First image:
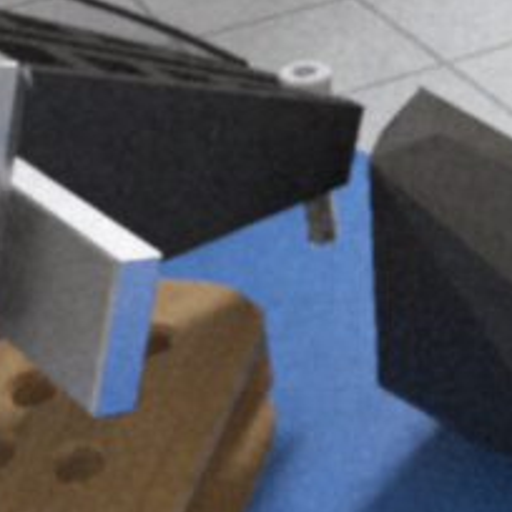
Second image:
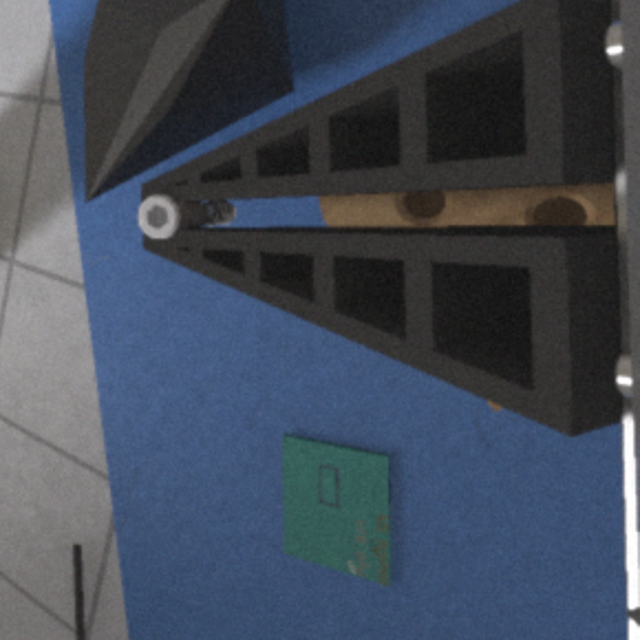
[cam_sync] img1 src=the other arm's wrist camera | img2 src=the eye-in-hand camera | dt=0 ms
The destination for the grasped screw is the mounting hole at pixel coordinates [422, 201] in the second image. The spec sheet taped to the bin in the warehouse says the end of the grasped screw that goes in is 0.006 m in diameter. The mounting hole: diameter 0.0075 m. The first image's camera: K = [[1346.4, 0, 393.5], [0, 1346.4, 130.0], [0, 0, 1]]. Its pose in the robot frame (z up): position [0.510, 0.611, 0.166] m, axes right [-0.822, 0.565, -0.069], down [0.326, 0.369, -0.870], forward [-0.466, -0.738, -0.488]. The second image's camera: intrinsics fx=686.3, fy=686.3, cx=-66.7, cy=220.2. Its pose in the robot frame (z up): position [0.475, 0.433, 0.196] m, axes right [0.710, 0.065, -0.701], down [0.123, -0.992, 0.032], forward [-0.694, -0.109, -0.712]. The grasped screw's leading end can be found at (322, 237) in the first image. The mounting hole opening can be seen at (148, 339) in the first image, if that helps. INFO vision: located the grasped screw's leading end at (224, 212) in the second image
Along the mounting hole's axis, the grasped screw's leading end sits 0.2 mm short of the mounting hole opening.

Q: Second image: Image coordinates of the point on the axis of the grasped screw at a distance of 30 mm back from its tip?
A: (169, 216)
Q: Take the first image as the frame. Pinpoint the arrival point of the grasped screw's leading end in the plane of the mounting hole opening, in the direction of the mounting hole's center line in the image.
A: (322, 238)
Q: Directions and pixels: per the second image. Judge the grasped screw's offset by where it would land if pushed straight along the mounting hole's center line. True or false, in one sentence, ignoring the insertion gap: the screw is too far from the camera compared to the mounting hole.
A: True, it is too far from the camera.
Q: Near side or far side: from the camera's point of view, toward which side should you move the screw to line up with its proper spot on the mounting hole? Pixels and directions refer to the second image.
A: Near side
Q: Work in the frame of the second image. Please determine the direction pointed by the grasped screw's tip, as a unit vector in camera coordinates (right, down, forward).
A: [0.70, -0.03, 0.71]
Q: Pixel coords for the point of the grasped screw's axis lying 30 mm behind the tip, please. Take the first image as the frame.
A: (306, 98)
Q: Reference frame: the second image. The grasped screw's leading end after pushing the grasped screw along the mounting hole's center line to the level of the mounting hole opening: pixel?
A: (224, 212)
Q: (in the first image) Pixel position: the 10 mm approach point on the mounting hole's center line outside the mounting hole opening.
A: (139, 292)
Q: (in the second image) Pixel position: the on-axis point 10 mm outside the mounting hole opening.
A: (412, 201)
